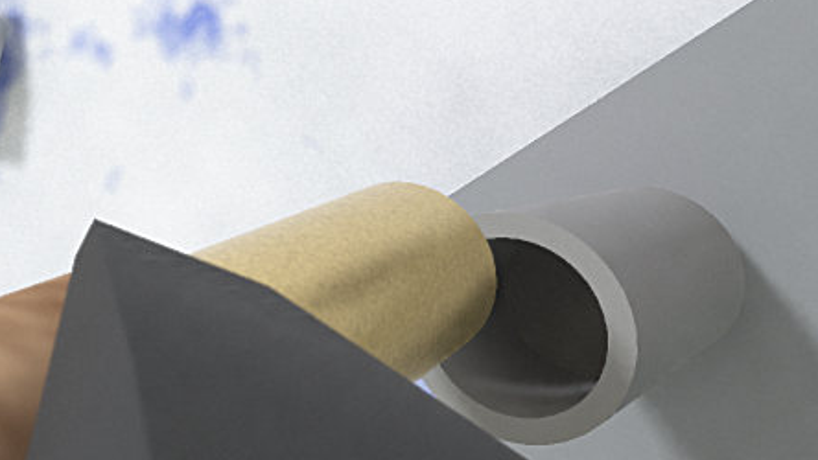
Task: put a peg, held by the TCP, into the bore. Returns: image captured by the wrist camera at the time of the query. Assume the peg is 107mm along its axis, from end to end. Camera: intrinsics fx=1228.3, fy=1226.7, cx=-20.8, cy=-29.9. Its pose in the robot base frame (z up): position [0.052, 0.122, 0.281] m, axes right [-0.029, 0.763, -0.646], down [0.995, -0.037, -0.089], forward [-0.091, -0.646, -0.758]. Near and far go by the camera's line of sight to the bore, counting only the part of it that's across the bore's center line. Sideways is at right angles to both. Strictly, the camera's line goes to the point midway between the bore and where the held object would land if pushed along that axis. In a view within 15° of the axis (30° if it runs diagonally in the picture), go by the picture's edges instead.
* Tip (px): (405, 268)
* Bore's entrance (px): (512, 326)
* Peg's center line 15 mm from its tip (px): (355, 295)
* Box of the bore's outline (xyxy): [424, 238, 608, 418]
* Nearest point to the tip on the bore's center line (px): (468, 344)
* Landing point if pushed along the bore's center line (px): (452, 256)
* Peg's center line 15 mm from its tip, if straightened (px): (349, 282)

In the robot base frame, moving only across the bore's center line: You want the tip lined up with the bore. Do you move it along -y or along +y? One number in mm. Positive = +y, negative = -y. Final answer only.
6.8

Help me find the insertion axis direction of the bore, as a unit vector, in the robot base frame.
[0.00, 0.00, -1.00]

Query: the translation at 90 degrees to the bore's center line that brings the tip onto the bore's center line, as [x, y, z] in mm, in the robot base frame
[7.3, 6.8, 0.0]

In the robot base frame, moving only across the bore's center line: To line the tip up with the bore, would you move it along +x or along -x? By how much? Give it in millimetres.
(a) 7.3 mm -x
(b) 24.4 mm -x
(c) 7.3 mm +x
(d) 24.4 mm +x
c

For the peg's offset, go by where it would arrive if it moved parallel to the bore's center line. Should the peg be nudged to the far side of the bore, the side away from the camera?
No

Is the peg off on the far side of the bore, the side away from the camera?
Yes

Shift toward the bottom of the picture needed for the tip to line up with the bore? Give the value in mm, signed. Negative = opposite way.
9.5

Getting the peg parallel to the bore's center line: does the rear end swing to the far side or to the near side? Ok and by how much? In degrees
0°

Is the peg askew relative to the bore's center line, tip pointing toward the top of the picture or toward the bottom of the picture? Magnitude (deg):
6° up

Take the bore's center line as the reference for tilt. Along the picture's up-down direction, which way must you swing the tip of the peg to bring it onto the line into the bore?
Downward
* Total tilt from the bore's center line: 6°
